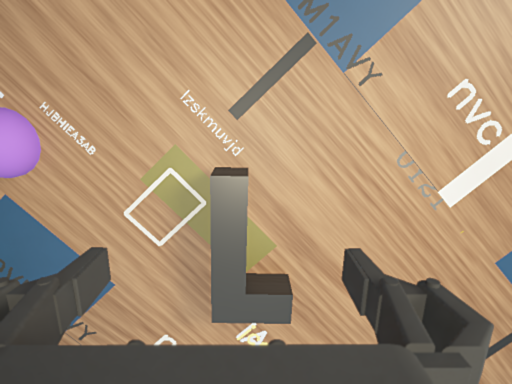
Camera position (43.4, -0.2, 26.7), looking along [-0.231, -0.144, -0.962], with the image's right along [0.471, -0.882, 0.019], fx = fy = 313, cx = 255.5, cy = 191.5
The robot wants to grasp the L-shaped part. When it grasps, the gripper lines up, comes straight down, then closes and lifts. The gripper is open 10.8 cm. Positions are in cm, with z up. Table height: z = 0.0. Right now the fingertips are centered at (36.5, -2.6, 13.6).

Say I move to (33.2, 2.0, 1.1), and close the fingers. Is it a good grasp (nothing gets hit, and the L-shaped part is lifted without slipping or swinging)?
No.
